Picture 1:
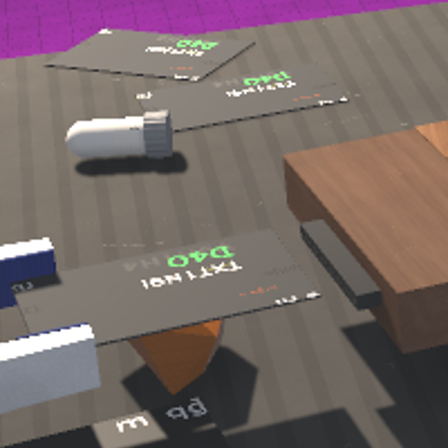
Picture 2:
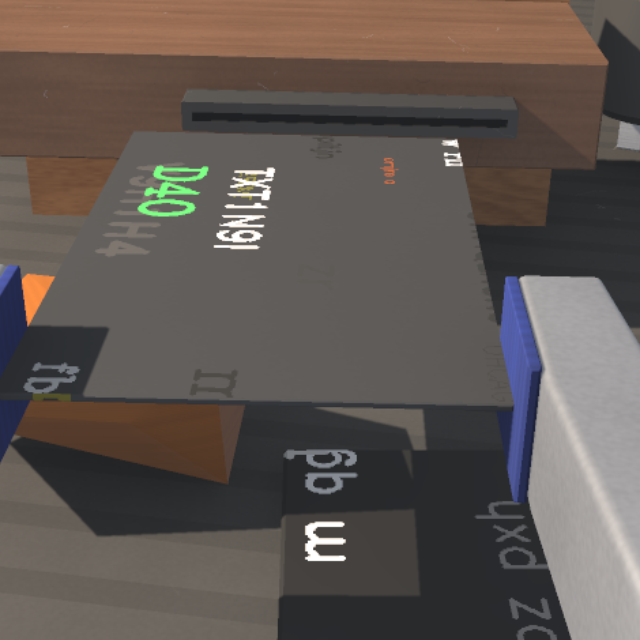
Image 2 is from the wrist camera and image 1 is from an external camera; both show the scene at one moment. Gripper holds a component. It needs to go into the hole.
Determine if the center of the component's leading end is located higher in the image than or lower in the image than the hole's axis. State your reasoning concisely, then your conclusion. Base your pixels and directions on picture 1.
Leading end at (295, 261), hole at (327, 265)
Gap along the axis ≈ 7.8 mm
Pushed straight in, it lands at (319, 256)
Its miss has a component of 10.9 px toward the top of the picture
Scale that way ≈ 3.22 px/mm
Offset = 10.9 / 3.22 = 3.4 mm
So: higher
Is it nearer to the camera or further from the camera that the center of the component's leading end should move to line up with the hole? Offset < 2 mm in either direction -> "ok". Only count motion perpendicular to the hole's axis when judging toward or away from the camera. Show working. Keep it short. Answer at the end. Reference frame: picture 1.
Picture 1: leading end at (295, 261), hole at (327, 265)
Picture 2: leading end at (295, 137), hole at (349, 120)
Let g be the gap along the axis, d the offset away from picture 1's camera, and s the offset downward in picture 1
s ≈ -3.4 mm
In picture 1 it looks 9.6 mm out along the axis: 0.97 g + 0.24 d = 9.6
In picture 2 it looks -9.0 mm across the axis (right is positive): -0.89 d + 0.45 s = -9.0
Solving: g = 7.8 mm, d = 8.4 mm
So: nearer
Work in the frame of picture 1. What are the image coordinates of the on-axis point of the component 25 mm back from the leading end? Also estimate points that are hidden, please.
(218, 277)
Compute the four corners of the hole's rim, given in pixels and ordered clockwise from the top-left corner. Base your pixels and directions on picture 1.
(302, 231), (354, 297), (355, 302), (302, 235)
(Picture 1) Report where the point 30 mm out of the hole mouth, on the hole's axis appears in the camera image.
(234, 285)
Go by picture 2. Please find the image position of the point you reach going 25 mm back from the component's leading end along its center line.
(287, 190)
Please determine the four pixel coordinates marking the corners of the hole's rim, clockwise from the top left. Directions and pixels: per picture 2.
(196, 112), (503, 119), (502, 128), (196, 121)
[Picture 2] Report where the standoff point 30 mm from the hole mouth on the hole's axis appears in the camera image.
(347, 181)
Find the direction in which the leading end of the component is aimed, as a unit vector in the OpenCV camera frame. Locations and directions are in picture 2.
[0.00, -0.49, 0.87]
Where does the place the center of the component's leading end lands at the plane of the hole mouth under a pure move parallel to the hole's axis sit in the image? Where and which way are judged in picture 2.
(297, 122)
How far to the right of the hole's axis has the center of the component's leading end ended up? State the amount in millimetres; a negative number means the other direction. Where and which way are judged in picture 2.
-8.9
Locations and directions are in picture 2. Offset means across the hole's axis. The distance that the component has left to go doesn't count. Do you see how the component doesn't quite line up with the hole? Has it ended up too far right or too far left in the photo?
It's ended up too far left.
